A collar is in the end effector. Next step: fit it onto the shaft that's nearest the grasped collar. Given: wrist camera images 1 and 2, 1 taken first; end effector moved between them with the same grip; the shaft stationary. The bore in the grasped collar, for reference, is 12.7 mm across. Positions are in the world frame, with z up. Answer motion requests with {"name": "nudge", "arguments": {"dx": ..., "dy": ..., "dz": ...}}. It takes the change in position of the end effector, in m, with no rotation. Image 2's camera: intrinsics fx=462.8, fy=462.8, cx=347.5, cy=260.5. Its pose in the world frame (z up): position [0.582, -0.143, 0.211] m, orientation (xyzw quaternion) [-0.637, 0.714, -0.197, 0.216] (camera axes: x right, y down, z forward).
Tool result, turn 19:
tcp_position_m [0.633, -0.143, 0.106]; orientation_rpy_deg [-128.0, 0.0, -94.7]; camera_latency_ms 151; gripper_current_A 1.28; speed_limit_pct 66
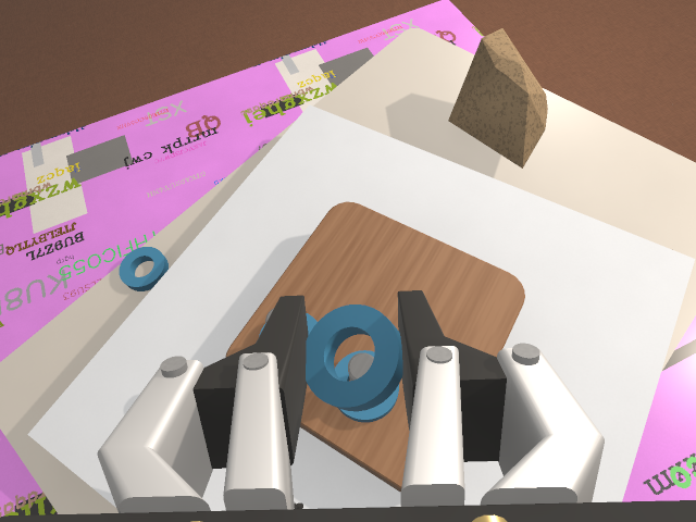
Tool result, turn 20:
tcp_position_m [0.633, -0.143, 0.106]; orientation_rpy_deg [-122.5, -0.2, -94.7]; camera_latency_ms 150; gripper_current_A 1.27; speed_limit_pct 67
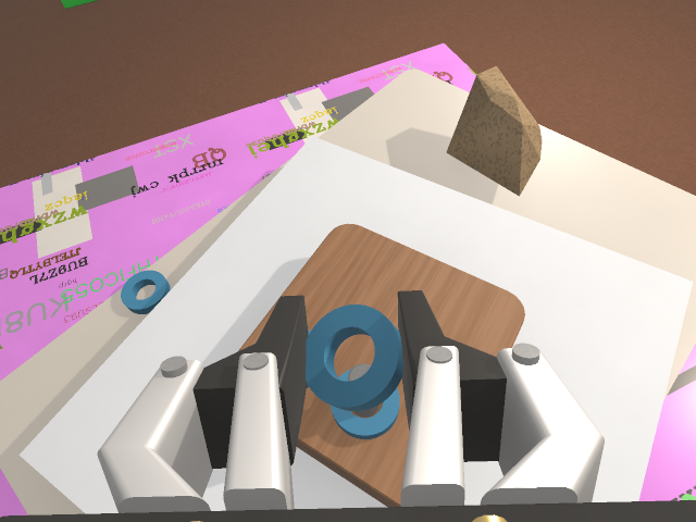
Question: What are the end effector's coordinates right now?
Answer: [0.633, -0.143, 0.106]
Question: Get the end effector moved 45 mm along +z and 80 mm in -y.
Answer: {"name": "nudge", "arguments": {"dx": 0.000, "dy": -0.080, "dz": 0.045}}
